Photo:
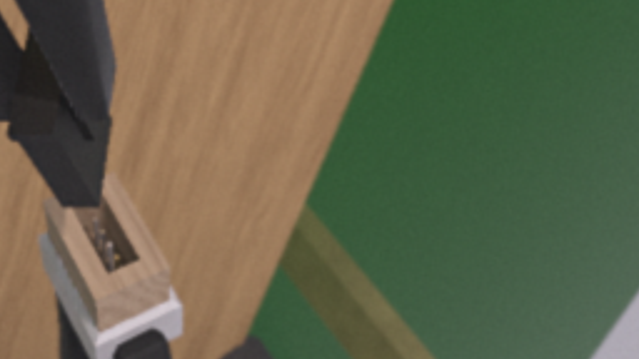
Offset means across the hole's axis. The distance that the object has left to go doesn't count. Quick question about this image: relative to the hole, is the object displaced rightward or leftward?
It's displaced leftward.
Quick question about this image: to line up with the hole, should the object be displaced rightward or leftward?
It should be displaced rightward.
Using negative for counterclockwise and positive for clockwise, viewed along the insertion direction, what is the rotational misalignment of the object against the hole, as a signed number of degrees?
+33°
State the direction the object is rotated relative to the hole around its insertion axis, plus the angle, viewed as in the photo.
clockwise, 33°
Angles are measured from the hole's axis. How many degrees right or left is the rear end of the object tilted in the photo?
11° left.
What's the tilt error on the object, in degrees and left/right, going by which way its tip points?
11° right
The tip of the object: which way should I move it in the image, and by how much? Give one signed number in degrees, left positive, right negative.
11°
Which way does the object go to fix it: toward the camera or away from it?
Away from the camera, 4.1 mm.
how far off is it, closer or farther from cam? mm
closer, 4.1 mm
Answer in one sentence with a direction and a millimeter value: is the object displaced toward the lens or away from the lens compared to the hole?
It is displaced 4.1 mm toward the lens.
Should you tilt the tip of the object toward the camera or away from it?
toward
